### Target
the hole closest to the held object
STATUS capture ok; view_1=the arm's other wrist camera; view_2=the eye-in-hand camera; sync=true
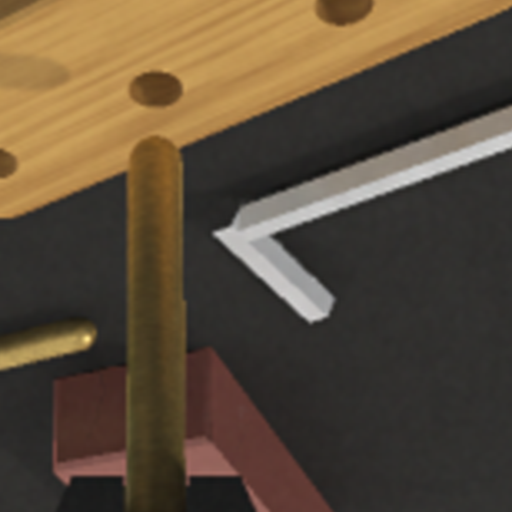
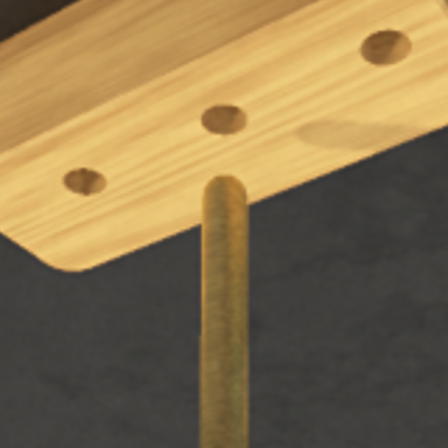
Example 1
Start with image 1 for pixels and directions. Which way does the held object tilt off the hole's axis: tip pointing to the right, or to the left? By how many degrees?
Left, 0.1 degrees
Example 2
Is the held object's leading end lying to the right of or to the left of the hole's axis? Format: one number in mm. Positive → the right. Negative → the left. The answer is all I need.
-0.1
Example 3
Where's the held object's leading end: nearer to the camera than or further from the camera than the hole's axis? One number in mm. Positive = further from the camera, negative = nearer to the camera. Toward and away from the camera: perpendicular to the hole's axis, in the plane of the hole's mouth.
-1.2
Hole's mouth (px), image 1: (155, 89)
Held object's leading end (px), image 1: (155, 142)
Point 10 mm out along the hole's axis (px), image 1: (155, 173)
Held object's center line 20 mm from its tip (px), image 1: (155, 320)
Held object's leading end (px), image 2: (224, 179)
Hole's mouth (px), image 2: (224, 120)
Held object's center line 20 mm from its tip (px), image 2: (224, 335)
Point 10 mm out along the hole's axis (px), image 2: (224, 193)
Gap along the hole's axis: 7.2 mm
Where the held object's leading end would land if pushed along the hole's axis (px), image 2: (224, 126)
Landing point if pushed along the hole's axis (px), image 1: (155, 81)
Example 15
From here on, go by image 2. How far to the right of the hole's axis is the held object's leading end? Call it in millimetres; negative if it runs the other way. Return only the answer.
0.1
